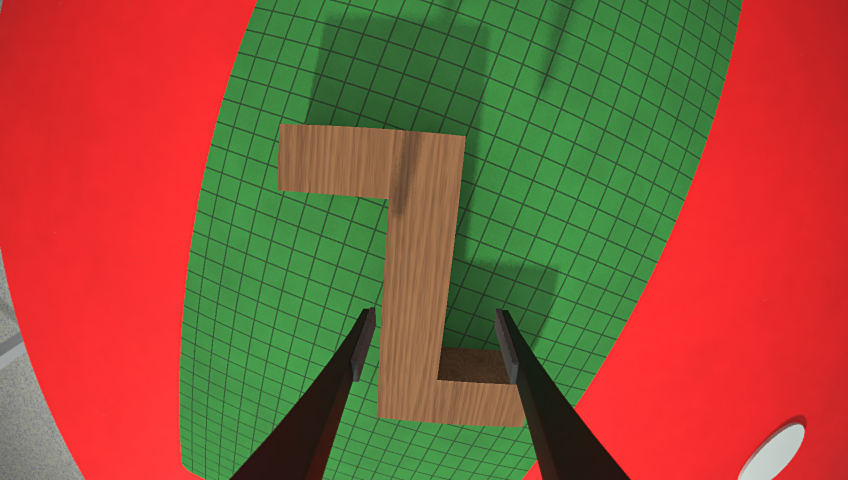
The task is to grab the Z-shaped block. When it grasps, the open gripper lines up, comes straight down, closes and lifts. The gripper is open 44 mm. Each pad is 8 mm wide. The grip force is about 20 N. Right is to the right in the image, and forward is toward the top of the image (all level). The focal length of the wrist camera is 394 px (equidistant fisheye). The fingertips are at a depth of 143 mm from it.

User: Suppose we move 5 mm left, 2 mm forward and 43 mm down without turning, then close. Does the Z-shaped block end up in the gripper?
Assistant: Yes.

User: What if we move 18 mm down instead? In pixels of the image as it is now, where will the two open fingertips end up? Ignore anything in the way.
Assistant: (382, 296) and (489, 298)

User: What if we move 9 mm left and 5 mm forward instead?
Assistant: (351, 303) and (471, 305)

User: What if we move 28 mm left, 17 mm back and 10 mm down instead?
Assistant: (316, 339) and (420, 344)

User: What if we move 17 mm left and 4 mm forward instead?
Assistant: (332, 305) and (450, 307)

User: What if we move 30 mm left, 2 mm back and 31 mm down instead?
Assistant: (320, 287) and (417, 289)

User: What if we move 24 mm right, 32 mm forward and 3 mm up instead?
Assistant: (443, 236) and (570, 237)

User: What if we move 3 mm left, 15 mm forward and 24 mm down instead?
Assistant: (376, 256) and (483, 257)
